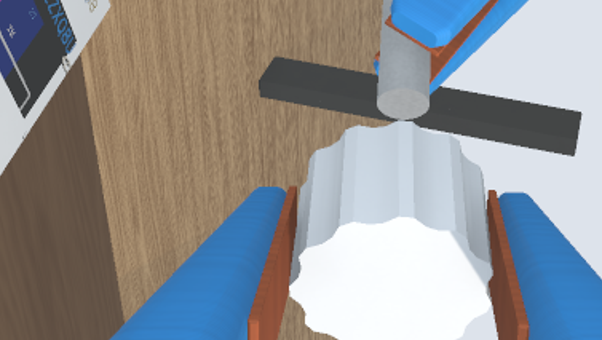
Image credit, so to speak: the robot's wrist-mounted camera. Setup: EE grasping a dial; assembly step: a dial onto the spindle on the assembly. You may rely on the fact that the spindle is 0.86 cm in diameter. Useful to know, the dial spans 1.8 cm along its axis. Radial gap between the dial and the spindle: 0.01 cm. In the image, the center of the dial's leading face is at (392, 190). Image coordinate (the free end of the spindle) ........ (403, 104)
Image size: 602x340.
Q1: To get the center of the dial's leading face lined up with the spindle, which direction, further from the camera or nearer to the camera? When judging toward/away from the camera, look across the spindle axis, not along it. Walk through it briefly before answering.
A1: Leading end at (392, 190), spindle at (403, 104)
Gap along the axis ≈ 20.9 mm
Pushed straight on, it lands at (397, 74)
Its miss has a component of 29.3 px nearer to the camera
Scale that way ≈ 3.77 px/mm
Offset = 29.3 / 3.77 = 7.8 mm
Final answer: Further

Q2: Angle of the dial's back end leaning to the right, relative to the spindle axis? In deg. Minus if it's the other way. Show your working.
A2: Leading end at (392, 190)
10 mm back along its center line: (392, 243)
If it were straight, that would be at (389, 255)
The difference has a component of 2.1 px to the right
At about 7.43 px/mm, that's 2.1 / 7.43 = 0.3 mm
Its back end leans asin(0.3 / 10) = 2° that way, so its leading end points to the left
Final answer: 2

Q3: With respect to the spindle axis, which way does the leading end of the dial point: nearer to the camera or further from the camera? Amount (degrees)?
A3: Further, 15°
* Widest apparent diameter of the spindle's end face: 53 px
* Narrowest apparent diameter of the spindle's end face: 31 px
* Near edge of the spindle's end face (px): (403, 88)
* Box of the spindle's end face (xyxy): [376, 88, 429, 119]
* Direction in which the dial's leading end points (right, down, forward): [-0.02, -0.56, 0.83]
